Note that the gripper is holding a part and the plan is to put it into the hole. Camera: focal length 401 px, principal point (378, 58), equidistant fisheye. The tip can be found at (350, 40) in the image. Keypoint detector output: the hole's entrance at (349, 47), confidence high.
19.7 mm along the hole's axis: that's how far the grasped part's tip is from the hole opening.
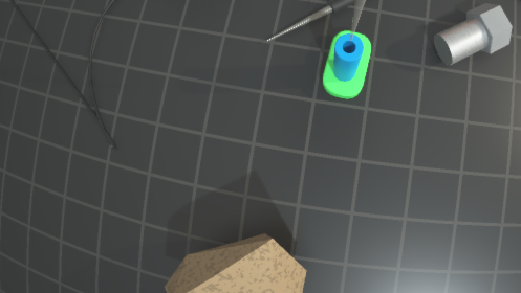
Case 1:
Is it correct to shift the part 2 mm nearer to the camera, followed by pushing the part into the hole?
Not yet. That move goes the wrong way. Swing the part's back end 12 degrees nearer to the camera, pivoting on its tip. Move the part 2 mm further from the camera. Then push it straight in.
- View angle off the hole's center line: 17 degrees
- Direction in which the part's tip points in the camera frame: [-0.17, 0.44, 0.88]
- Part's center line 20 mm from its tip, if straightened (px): (353, 26)
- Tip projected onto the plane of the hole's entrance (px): (348, 51)
